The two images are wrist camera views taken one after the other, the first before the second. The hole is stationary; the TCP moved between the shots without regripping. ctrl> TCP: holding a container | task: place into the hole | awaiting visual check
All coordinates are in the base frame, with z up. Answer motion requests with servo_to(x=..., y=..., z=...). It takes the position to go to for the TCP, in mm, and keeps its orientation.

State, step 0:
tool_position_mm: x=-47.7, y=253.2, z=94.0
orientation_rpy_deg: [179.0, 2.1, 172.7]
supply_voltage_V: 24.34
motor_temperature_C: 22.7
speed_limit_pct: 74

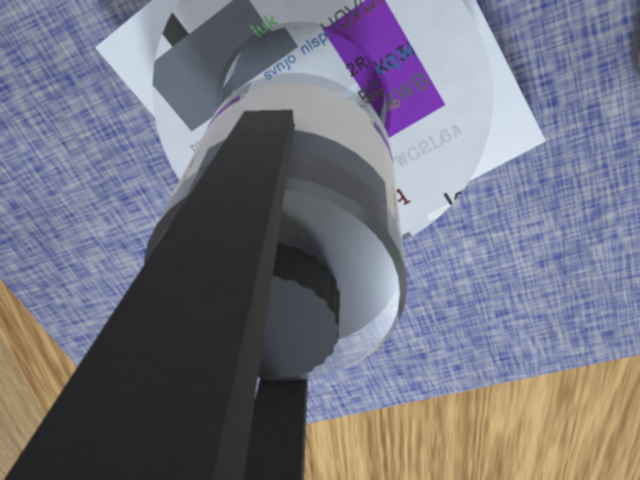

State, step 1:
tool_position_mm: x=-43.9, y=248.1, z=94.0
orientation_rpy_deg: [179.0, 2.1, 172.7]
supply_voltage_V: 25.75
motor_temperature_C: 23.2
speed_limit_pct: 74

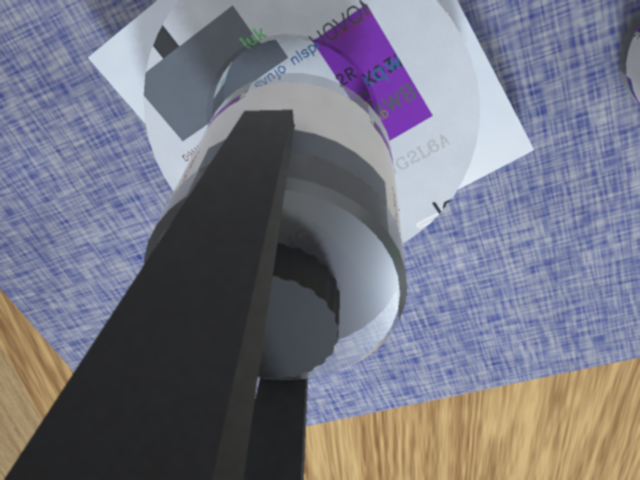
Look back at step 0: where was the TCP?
x=-47.7, y=253.2, z=94.0
